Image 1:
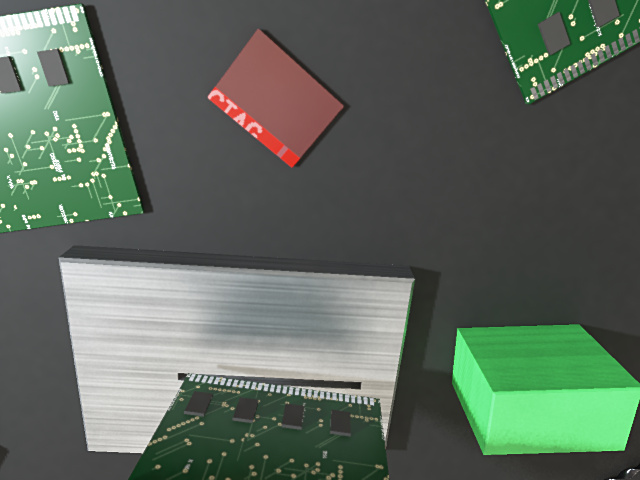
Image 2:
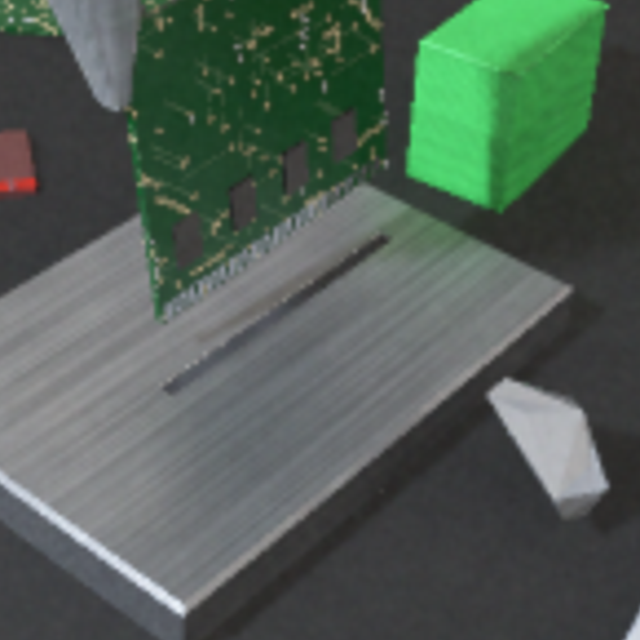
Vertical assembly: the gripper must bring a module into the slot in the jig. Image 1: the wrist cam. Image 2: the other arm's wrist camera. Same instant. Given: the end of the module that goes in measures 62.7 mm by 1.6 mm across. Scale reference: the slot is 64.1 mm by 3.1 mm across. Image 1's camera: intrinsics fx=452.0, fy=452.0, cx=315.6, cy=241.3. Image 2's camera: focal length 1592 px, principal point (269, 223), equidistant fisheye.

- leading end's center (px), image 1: (283, 387)
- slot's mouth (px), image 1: (270, 381)
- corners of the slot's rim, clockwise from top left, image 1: (177, 373), (361, 382), (360, 389), (177, 380)
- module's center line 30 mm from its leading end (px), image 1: (268, 457)
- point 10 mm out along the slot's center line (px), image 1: (267, 401)
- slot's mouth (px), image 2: (283, 308)
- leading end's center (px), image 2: (278, 240)
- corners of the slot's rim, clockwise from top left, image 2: (160, 386), (380, 233), (392, 239), (172, 394)
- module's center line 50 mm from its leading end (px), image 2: (258, 8)
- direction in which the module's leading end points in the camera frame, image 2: [0.07, 0.80, 0.59]
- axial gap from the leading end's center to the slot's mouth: 10.2 mm
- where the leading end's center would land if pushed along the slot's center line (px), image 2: (276, 283)
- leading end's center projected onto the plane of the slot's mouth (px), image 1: (285, 367)

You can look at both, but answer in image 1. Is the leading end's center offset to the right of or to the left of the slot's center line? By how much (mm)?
right, 4.7 mm

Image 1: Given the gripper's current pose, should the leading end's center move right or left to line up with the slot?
left

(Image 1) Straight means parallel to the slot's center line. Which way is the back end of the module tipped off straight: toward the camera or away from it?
The back end is tipped toward the camera.

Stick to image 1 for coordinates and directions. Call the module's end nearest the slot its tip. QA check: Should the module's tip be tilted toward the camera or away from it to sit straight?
The tip should be tilted 4° toward the camera.

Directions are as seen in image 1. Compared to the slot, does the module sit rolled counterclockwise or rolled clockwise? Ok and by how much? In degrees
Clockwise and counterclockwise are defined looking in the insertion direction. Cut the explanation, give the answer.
clockwise, 2°

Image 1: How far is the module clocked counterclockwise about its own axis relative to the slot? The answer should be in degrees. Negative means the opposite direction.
-2

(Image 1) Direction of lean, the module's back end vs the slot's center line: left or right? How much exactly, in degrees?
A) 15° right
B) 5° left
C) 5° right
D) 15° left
B

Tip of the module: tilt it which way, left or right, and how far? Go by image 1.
5° to the left

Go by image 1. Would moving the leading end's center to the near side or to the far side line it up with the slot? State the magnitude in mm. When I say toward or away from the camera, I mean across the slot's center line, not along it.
far side, 6.4 mm

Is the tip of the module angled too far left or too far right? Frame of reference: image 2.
Too far right
